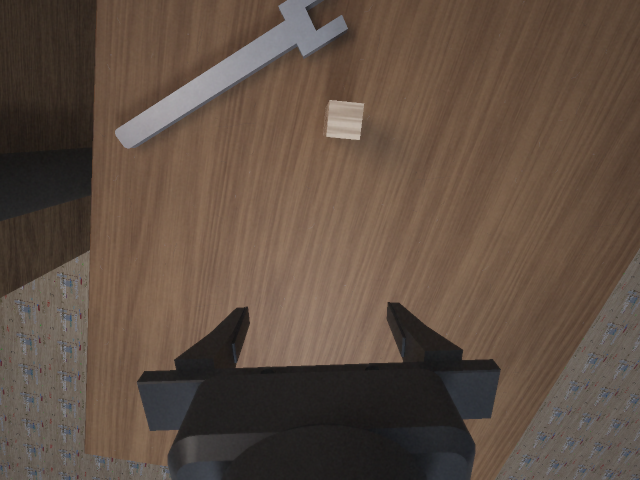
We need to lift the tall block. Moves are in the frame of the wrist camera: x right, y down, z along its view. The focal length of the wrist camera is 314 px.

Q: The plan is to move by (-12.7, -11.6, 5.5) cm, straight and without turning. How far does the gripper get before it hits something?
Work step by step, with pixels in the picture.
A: Path of the gripper's tip: (318, 312) to (133, 124)
Height above the table: 13.7 cm to 4.4 cm
Nothing is in the way.
Answer: All the way
